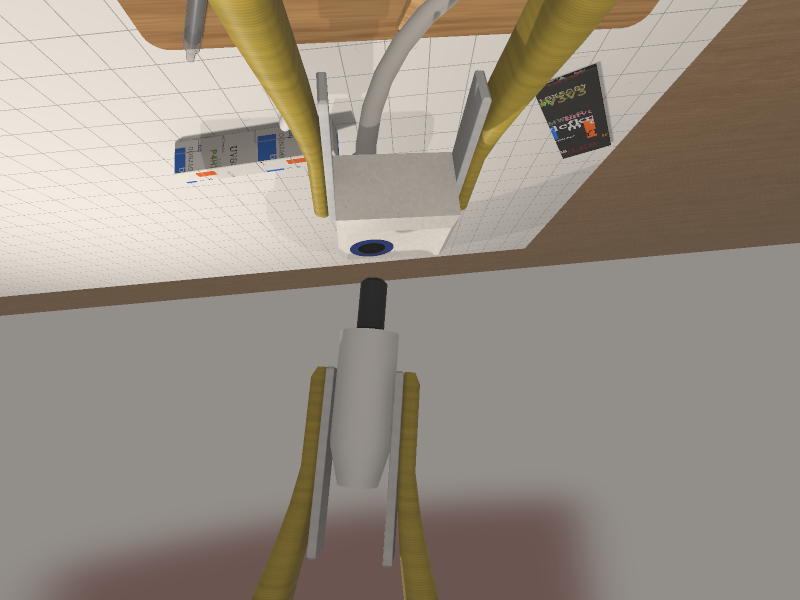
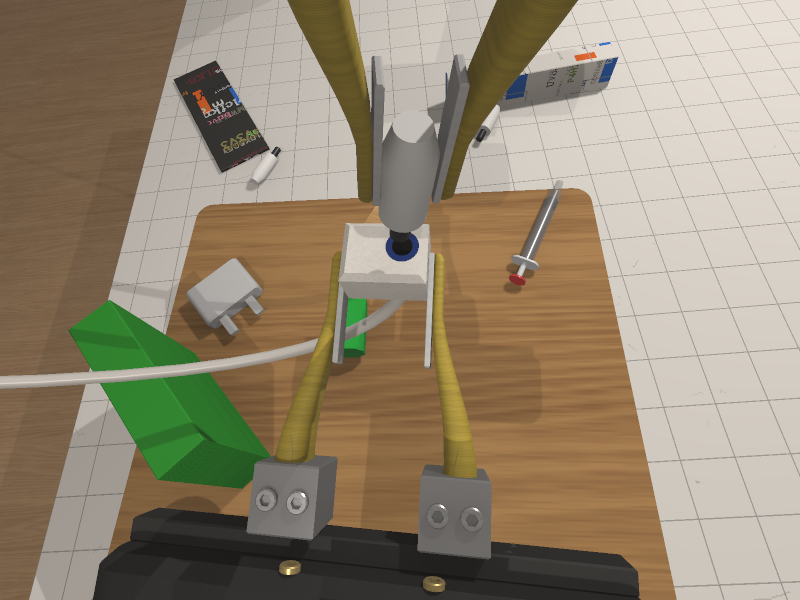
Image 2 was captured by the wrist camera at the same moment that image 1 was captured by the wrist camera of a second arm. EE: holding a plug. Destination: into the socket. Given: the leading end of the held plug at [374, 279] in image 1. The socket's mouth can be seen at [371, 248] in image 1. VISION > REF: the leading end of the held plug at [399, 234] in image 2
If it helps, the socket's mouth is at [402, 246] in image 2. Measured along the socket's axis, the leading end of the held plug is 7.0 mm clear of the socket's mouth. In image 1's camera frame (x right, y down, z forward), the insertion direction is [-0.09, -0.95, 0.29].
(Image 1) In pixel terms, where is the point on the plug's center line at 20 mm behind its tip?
[366, 379]

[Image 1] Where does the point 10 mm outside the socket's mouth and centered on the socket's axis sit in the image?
[375, 293]

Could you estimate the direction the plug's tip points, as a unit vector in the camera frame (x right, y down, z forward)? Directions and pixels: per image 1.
[0.07, -0.96, 0.26]

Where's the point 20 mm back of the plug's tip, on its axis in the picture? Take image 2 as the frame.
[405, 188]

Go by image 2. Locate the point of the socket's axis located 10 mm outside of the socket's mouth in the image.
[398, 228]

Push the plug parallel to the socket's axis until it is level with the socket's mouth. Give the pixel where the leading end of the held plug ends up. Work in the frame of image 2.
[402, 246]

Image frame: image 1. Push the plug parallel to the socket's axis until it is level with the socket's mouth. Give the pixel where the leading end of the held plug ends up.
[371, 248]

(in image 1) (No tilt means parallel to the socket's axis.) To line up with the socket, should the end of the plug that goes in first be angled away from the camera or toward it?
away

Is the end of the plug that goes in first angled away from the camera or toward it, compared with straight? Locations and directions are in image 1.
toward

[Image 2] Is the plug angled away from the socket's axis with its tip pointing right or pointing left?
left

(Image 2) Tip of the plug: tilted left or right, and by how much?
Left by 10°
